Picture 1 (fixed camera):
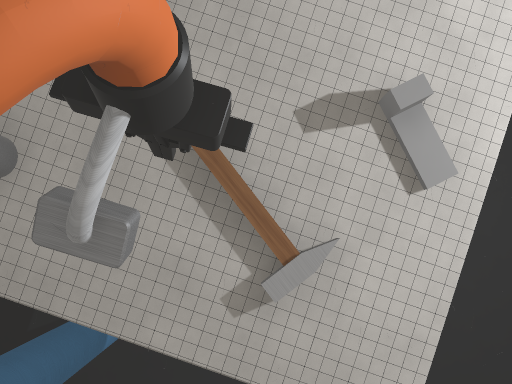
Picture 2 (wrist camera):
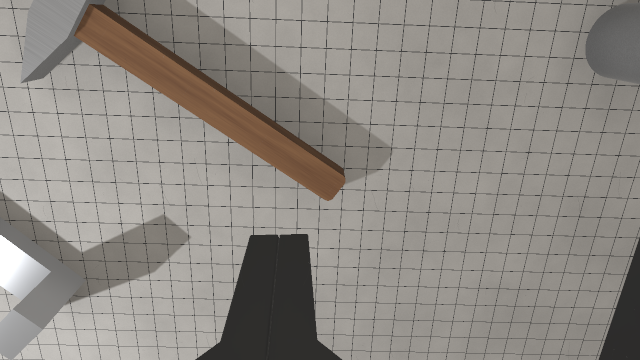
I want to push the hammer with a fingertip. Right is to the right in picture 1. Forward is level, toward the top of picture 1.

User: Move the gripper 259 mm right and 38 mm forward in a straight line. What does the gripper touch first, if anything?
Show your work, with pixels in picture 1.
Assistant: Path of the gripper's tip: [165, 153] to [494, 105]
Height above the table: 201 mm to 201 mm
Nothing is in the way.
Answer: Nothing
